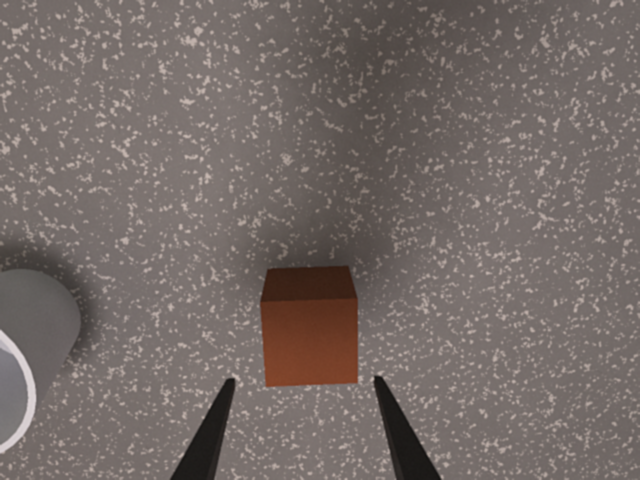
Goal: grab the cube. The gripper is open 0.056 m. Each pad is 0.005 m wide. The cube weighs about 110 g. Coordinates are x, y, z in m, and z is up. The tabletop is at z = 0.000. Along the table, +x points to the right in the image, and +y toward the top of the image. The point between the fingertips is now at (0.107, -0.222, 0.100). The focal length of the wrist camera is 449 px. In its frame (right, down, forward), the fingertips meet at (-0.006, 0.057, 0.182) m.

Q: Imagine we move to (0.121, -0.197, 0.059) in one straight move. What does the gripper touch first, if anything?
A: Nothing
